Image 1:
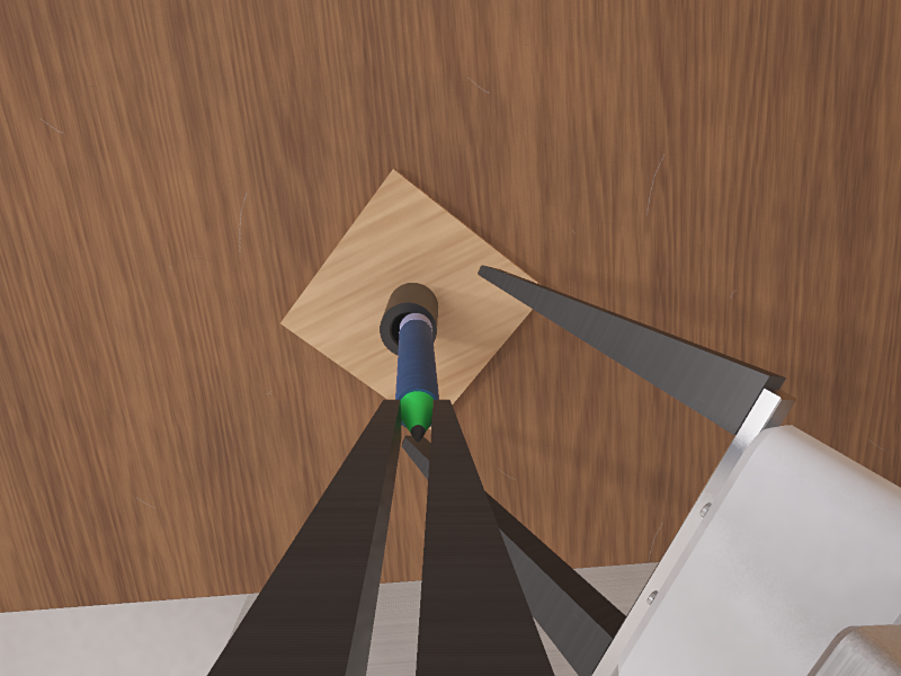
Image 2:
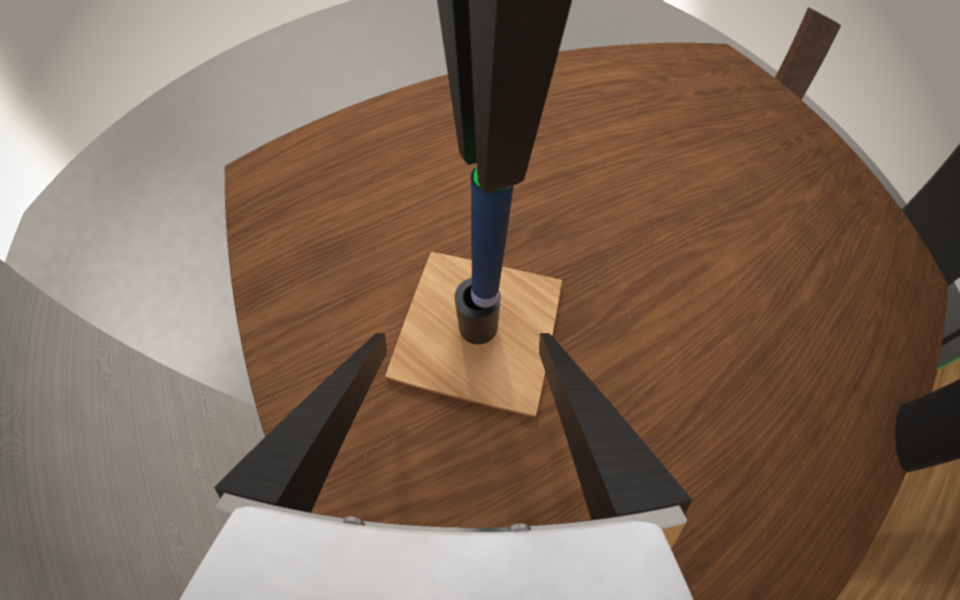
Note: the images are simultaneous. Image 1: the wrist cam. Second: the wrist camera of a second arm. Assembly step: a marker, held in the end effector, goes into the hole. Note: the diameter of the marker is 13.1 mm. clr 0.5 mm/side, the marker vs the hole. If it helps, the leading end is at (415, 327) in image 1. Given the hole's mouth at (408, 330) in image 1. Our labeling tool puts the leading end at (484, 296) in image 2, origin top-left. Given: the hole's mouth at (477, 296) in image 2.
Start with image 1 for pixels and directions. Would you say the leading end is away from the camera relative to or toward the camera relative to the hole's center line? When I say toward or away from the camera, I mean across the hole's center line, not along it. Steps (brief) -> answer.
Image 1: leading end at (415, 327), hole at (408, 330)
Image 2: leading end at (484, 296), hole at (477, 296)
Let g be the gap along the axis, d the offset away from image 1's camera, and s the offset to the right in image 1
s ≈ 2.9 mm
In image 1 it looks -1.7 mm out along the axis: 0.29 g + 0.96 d - 0.02 s = -1.7
In image 2 it looks 0.3 mm out along the axis: 0.46 g - 0.16 d - 0.87 s = 0.3
Solving: g = 5.0 mm, d = -3.2 mm
=> toward

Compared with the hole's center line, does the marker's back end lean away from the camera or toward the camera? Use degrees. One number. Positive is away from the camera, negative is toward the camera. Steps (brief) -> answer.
Leading end at (415, 327)
50 mm back along its center line: (416, 368)
If it were straight, that would be at (408, 369)
The difference has a component of 1.7 px toward the camera
At about 2.8 px/mm, that's 1.7 / 2.8 = 0.6 mm
Its back end leans asin(0.6 / 50) = 1° that way, so its leading end points away from the camera
=> -1

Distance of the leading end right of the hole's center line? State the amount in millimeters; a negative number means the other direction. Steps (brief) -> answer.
Leading end at (415, 327), hole at (408, 330)
Gap along the axis ≈ 4.9 mm
Pushed straight in, it lands at (416, 324)
Its miss has a component of 6.9 px right
Scale that way ≈ 2.41 px/mm
Offset = 6.9 / 2.41 = 2.9 mm
=> 2.9

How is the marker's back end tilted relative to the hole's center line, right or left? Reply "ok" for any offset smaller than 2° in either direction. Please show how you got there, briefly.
Leading end at (415, 327)
50 mm back along its center line: (416, 368)
If it were straight, that would be at (408, 369)
The difference has a component of 7.8 px right
At about 2.98 px/mm, that's 7.8 / 2.98 = 2.6 mm
Its back end leans asin(2.6 / 50) = 3° that way, so its leading end points left
=> right
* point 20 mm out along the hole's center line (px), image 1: (405, 344)
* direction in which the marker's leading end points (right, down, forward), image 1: [-0.06, -0.29, 0.96]
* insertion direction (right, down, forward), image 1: [0.00, -0.29, 0.96]
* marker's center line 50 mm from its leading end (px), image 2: (488, 240)
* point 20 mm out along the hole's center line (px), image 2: (477, 277)
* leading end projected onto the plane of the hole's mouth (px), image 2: (484, 300)

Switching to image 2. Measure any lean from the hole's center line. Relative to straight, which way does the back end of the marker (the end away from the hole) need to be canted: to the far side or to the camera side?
Far side
